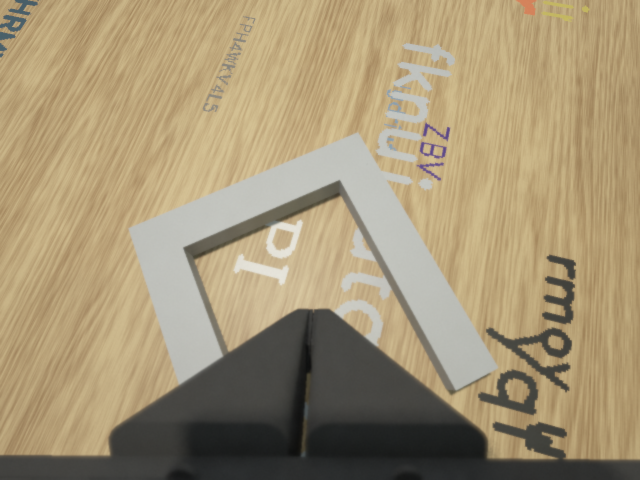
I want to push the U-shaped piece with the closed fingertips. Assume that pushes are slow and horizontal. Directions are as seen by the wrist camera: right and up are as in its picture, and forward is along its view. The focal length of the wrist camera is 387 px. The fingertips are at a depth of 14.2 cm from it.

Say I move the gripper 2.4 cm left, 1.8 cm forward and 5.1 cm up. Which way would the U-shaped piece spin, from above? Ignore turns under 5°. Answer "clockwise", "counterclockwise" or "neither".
neither

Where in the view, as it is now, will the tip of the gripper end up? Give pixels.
[257, 189]

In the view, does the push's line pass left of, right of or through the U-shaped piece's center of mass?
Through it
